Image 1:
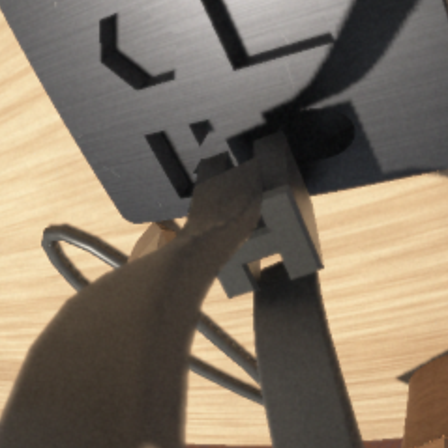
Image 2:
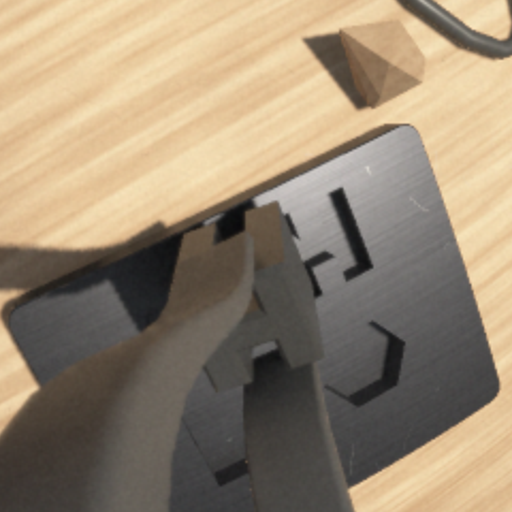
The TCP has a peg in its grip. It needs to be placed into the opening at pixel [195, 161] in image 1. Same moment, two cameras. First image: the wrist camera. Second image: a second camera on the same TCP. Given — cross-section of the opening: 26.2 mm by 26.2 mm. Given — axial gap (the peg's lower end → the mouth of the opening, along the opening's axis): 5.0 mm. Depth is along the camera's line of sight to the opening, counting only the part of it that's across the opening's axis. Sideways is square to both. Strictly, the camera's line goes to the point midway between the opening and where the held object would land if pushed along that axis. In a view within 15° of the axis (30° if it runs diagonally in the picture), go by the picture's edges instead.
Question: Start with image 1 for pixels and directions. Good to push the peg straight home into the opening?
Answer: No. Swing the peg's tail end 7.9° left and 17.5° away from the camera, pivoting on its leading end. Move the peg 19.4 mm left and 8.2 mm away from the camera. Then push it straight in.
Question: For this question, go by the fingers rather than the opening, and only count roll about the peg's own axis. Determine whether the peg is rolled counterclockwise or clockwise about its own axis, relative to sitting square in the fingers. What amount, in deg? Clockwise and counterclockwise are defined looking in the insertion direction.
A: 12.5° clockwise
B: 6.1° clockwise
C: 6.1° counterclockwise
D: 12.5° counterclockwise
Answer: B
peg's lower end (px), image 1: (257, 180)
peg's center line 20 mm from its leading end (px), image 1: (257, 213)
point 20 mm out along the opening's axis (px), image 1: (172, 201)
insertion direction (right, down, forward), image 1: [0.27, -0.47, 0.84]
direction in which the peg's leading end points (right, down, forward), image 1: [0.02, -0.28, 0.96]
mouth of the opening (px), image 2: (318, 248)
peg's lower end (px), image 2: (248, 257)
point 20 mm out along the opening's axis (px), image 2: (346, 264)
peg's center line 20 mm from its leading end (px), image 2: (248, 294)
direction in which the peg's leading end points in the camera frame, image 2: [0.02, -0.28, 0.96]
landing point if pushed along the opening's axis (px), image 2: (244, 253)
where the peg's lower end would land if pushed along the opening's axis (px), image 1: (261, 171)
